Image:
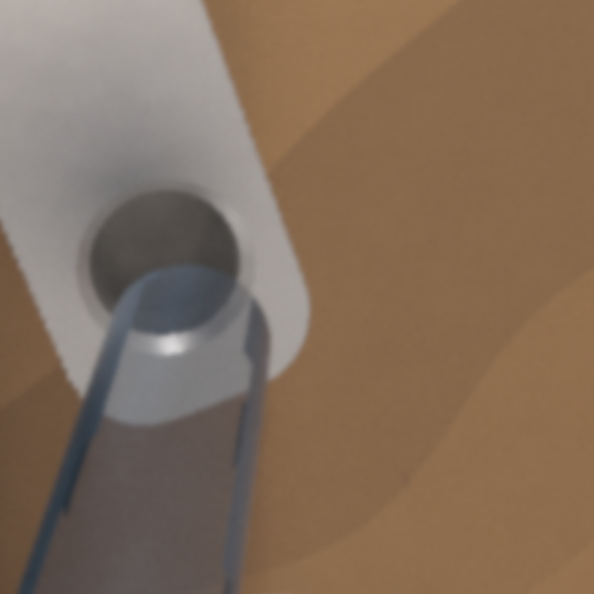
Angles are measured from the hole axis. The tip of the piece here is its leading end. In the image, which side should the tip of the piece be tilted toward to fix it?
Left
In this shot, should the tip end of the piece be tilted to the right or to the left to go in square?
It should be tilted to the left.
